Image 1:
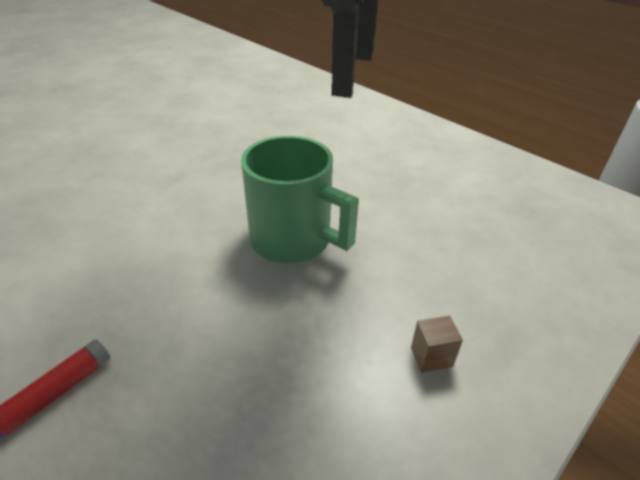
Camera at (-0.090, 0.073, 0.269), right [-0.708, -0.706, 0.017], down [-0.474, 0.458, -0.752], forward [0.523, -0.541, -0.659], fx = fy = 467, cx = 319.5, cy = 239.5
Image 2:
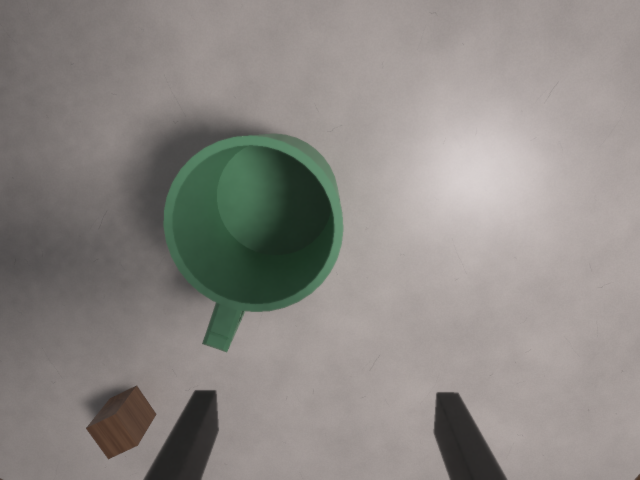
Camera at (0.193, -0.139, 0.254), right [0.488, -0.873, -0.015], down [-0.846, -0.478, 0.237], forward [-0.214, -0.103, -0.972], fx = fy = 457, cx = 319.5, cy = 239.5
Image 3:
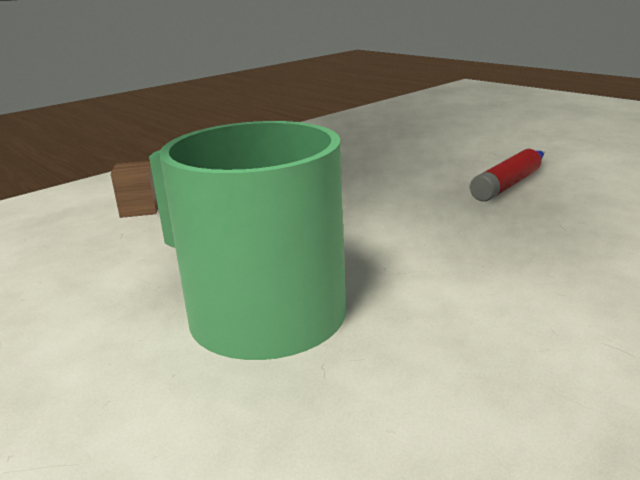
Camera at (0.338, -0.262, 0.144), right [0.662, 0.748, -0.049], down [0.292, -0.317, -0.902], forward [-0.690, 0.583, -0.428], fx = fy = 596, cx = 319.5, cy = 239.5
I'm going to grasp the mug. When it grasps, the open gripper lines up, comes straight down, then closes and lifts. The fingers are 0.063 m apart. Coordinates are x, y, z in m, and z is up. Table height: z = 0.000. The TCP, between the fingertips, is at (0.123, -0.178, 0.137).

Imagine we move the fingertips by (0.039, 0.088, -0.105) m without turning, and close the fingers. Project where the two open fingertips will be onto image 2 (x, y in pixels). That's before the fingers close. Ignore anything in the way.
(139, 135) and (271, 135)

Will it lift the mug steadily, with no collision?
No

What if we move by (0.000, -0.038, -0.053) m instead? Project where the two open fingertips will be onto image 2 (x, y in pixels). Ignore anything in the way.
(331, 375) and (484, 376)

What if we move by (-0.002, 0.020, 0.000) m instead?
(152, 387) and (372, 389)
